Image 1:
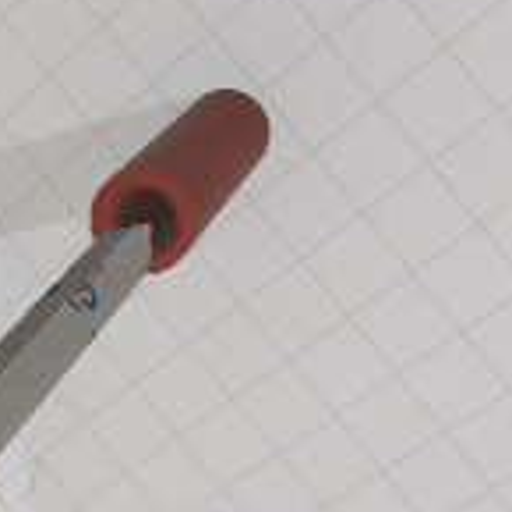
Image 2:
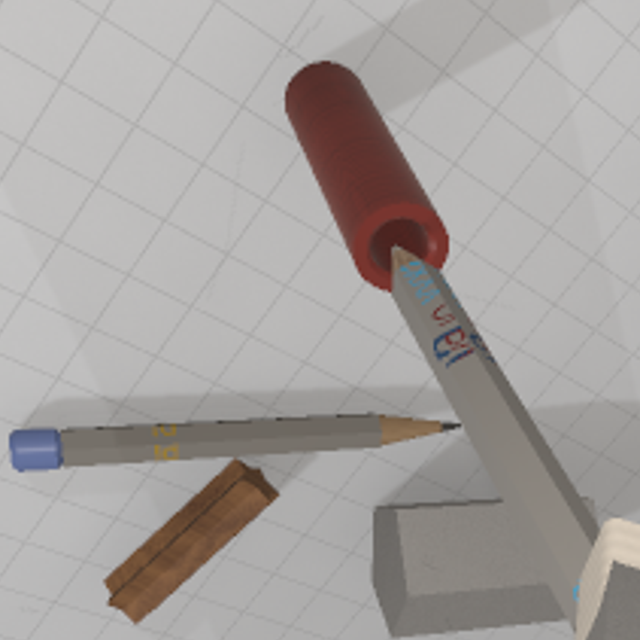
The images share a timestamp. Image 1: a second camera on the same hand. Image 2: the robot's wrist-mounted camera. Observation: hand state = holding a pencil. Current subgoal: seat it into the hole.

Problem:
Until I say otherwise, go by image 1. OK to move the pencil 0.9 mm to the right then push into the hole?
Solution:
No. That move goes the wrong way. Swing the pencil's rear end 2.3° toward the top of the picture, pivoting on its leading end. Move the pencil 0.9 mm to the left. Then guide it straight in.
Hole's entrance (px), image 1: (141, 222)
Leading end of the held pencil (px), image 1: (148, 226)
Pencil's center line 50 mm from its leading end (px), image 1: (12, 381)
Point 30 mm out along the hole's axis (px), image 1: (72, 295)
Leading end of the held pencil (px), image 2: (395, 248)
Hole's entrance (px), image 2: (401, 248)
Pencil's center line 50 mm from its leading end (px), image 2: (508, 442)
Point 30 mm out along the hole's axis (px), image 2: (461, 363)
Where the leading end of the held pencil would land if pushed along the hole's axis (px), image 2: (395, 247)
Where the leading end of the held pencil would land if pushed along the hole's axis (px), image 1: (148, 226)

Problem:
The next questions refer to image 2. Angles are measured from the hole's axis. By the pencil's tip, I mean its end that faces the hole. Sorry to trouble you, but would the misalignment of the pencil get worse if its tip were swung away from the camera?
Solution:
Yes

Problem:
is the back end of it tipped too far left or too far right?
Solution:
right

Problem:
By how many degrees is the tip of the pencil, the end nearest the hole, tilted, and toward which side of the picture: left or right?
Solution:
1.6° to the left
